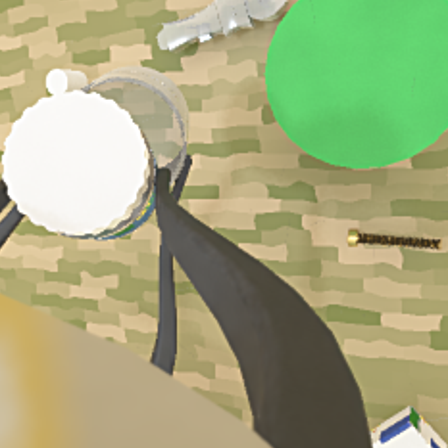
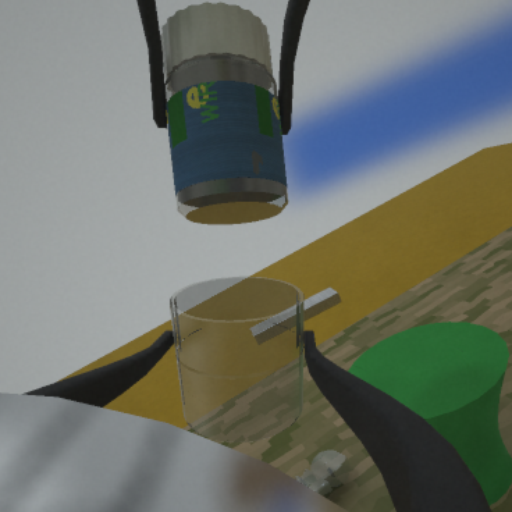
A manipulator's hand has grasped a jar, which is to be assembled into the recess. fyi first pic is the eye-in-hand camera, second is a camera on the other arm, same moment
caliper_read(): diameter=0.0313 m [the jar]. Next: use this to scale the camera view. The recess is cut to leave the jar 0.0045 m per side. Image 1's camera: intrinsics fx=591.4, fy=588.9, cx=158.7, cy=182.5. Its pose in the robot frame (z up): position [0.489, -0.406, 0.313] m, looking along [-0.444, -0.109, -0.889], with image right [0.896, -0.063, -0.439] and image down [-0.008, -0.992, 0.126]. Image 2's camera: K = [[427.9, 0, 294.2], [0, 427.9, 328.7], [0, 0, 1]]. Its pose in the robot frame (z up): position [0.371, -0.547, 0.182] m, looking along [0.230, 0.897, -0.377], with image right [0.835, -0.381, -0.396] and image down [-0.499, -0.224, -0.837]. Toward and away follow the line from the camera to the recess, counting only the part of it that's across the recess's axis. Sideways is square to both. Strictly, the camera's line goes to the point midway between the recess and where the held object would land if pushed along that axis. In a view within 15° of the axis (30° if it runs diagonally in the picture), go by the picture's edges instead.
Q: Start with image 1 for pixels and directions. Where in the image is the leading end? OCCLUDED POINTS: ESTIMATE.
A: (106, 185)
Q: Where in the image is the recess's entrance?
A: (120, 143)
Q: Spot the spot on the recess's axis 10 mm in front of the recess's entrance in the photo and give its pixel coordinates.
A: (116, 150)
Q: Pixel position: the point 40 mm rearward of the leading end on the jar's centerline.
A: (80, 166)
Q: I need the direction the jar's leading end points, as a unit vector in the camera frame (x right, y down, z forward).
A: [0.05, 0.10, 0.99]
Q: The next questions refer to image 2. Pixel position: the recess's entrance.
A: (237, 296)
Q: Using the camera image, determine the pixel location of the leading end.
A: (234, 214)
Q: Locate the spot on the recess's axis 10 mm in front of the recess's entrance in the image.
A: (236, 266)
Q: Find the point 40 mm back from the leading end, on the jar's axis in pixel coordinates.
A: (219, 70)
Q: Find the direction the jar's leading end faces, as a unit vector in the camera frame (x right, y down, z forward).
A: [0.10, 0.99, 0.05]
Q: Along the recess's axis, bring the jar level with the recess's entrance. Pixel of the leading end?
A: (239, 303)
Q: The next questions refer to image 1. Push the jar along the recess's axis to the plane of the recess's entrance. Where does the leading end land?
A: (118, 162)
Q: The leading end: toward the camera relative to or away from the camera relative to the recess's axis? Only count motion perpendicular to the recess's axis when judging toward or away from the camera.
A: away
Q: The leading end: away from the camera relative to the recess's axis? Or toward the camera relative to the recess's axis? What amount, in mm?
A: away, 5.9 mm
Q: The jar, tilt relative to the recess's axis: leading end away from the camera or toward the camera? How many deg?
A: away, 20°
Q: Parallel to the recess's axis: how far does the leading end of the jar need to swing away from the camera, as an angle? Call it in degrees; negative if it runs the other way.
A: -20
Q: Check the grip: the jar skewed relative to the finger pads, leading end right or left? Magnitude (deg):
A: right, 2°
